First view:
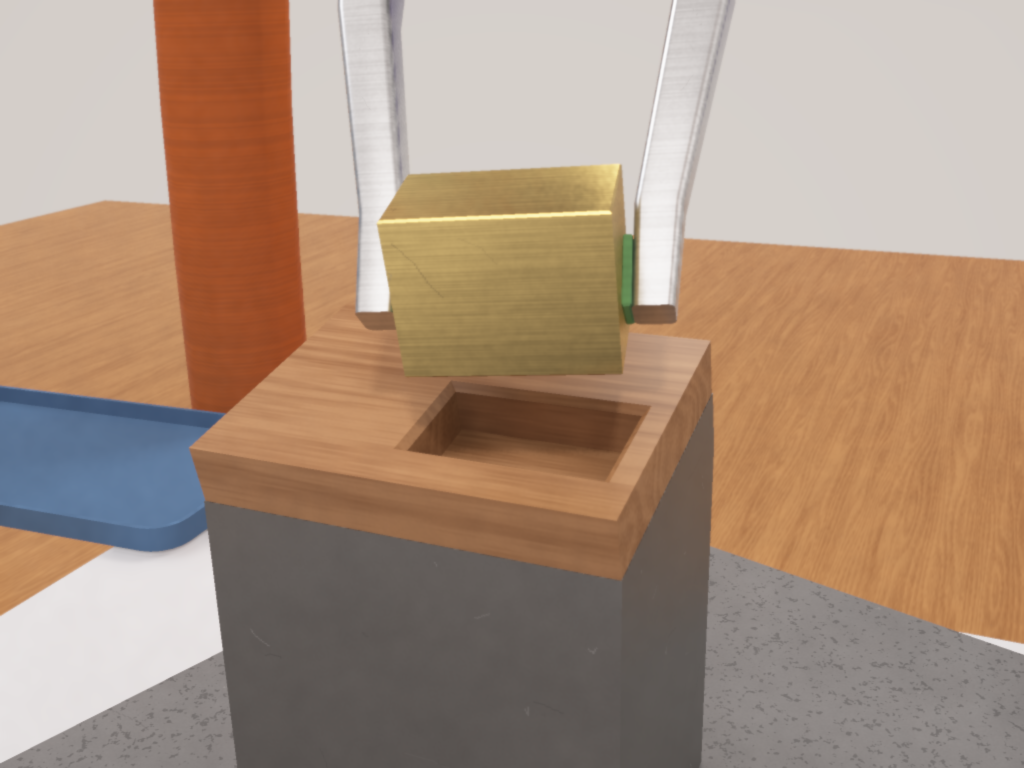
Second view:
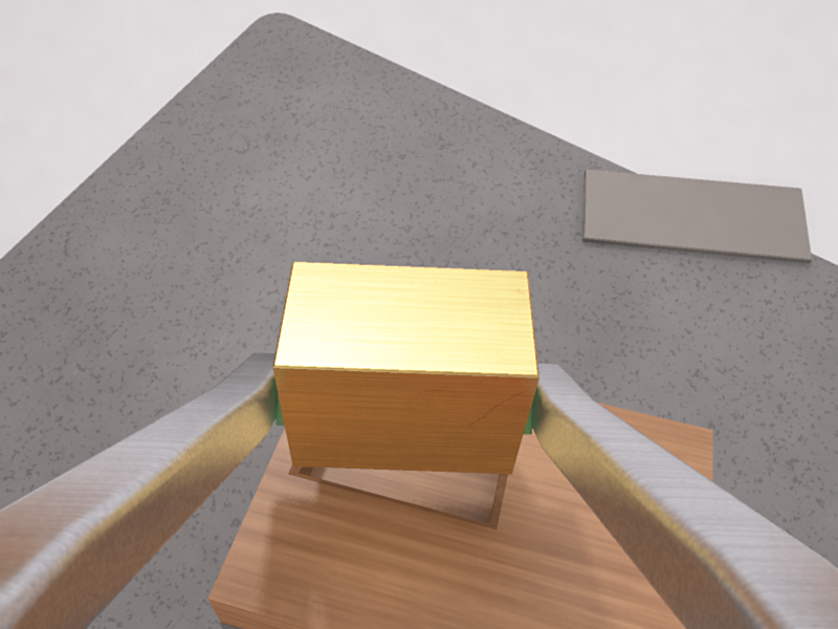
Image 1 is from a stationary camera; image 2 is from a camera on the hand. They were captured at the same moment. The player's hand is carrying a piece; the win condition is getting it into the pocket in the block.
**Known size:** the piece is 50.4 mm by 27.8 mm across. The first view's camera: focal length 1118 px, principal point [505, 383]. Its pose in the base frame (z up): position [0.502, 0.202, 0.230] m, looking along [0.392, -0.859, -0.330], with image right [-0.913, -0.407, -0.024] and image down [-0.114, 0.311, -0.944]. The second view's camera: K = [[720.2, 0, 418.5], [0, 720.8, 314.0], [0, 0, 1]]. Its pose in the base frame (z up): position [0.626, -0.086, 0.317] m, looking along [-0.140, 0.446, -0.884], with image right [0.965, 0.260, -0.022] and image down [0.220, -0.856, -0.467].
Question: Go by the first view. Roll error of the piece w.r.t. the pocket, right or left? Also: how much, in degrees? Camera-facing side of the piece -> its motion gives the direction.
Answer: Right, 14°

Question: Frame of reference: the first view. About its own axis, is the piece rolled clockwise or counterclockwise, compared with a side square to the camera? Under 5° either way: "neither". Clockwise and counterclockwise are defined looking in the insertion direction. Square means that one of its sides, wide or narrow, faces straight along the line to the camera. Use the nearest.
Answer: Clockwise

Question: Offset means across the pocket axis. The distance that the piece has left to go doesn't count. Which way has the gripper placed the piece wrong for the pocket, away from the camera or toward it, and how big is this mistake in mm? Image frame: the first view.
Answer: Away from the camera, 3.8 mm.

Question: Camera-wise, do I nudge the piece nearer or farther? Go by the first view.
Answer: nearer

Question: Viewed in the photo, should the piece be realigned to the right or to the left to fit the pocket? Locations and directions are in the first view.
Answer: Left

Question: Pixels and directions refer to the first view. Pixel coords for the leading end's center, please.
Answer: [521, 346]

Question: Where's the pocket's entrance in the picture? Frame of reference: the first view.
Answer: [523, 427]

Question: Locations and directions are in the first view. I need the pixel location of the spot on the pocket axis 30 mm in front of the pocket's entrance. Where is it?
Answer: [509, 319]

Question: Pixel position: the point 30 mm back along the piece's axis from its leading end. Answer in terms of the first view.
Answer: [507, 230]

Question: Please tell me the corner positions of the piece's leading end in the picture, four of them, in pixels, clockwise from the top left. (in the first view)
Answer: [432, 321], [629, 317], [620, 374], [407, 377]

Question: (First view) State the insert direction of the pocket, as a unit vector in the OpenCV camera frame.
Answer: [0.11, 0.85, 0.51]

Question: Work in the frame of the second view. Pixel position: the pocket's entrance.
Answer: [407, 447]

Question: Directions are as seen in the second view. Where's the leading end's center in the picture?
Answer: [404, 419]

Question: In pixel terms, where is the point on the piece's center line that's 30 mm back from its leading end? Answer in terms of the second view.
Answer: [407, 343]

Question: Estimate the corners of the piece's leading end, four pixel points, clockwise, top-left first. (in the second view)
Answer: [309, 370], [503, 378], [509, 473], [295, 465]

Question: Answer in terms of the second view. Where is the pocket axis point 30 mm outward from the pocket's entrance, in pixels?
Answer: [410, 383]

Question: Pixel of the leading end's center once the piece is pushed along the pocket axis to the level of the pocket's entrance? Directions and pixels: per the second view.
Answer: [403, 460]

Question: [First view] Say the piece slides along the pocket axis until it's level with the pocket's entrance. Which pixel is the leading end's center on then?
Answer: [529, 418]

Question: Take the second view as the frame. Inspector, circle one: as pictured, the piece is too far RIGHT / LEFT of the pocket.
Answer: Left

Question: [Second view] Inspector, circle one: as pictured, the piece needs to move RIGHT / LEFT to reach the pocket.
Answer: Right
